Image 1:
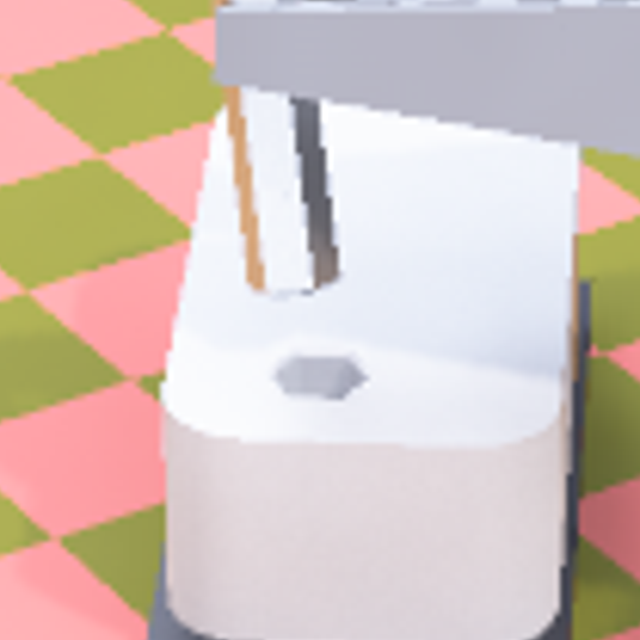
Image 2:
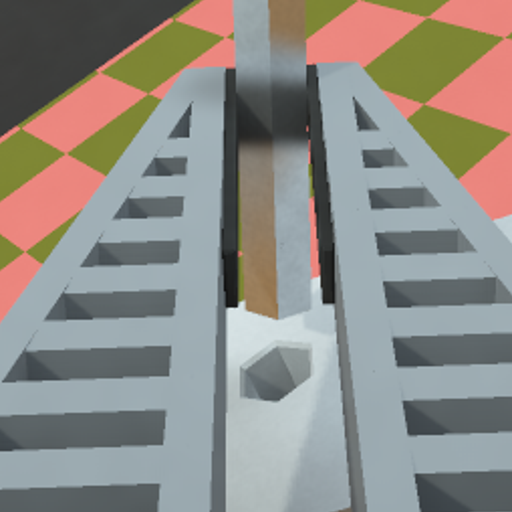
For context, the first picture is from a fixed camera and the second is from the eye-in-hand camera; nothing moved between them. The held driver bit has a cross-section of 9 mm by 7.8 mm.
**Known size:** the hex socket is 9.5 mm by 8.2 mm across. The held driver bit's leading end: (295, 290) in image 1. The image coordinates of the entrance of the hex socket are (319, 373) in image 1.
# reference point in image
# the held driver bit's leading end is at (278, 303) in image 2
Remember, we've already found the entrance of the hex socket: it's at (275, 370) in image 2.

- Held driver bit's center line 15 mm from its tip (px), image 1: (276, 136)
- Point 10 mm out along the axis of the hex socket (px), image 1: (318, 282)
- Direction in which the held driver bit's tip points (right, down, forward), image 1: [0.13, 0.98, 0.13]
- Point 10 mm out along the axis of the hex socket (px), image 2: (244, 307)
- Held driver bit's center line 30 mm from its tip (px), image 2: (271, 64)
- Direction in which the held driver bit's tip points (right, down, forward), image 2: [0.03, 0.95, 0.30]
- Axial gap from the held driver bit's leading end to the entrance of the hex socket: 7.2 mm
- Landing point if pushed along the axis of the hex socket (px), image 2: (300, 348)
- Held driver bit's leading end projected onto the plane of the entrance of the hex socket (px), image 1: (296, 355)
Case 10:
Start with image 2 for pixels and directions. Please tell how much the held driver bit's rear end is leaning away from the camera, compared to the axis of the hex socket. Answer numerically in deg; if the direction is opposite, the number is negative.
+3
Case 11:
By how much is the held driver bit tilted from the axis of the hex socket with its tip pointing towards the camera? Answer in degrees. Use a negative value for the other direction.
+3
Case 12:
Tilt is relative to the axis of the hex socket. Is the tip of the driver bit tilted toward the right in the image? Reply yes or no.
no
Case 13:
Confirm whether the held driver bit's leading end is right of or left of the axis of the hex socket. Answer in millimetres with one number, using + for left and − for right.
-3.7
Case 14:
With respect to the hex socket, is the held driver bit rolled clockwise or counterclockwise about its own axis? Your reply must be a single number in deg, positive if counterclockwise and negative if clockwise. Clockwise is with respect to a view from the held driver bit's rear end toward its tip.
0
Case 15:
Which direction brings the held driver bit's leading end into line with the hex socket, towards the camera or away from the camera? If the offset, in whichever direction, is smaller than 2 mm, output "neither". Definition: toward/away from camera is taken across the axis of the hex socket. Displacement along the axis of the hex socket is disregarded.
neither
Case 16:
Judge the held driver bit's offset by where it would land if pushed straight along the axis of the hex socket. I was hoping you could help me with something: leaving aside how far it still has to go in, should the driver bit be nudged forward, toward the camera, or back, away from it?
forward
